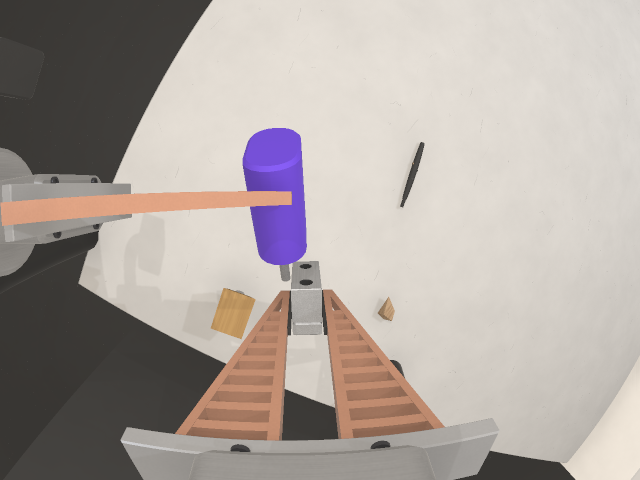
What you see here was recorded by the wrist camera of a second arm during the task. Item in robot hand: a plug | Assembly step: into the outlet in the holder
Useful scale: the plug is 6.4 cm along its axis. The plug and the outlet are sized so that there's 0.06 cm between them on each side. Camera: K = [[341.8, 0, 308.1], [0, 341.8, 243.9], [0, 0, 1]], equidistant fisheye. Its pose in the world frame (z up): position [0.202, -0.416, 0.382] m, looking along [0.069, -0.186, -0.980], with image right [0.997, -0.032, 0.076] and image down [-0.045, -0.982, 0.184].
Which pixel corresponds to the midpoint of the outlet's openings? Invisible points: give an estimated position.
[305, 273]
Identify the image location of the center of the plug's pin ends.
[286, 264]
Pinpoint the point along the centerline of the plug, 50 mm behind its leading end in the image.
[276, 176]
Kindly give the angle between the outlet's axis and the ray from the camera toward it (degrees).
65°
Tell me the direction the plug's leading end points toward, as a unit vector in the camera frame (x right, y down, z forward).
[0.04, 0.75, 0.66]
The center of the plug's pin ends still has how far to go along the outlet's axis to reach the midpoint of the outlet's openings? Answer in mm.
5.5 mm
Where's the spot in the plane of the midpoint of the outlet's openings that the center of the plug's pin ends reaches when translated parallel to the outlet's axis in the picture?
[286, 274]
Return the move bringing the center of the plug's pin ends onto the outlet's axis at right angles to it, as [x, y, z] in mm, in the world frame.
[9.6, 0.0, -0.1]
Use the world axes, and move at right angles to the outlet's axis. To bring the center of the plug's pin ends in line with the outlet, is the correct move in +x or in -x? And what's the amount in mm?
+x, 9.6 mm
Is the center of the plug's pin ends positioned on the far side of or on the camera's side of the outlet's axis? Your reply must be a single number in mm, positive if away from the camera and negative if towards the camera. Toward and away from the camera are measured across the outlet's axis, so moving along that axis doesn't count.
-0.4
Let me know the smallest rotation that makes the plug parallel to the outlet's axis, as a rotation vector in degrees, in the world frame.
[-21, 1, -3]
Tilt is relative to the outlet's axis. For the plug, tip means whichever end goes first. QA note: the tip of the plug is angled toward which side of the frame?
Right
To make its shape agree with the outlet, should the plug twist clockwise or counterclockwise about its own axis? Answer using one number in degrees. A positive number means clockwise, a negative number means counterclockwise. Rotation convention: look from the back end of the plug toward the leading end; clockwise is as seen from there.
0
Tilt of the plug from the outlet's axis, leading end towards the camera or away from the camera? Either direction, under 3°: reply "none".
away
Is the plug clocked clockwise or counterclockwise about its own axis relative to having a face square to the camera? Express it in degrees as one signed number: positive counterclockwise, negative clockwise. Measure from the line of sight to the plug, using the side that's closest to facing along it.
-6
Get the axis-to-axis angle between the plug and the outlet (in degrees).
21°
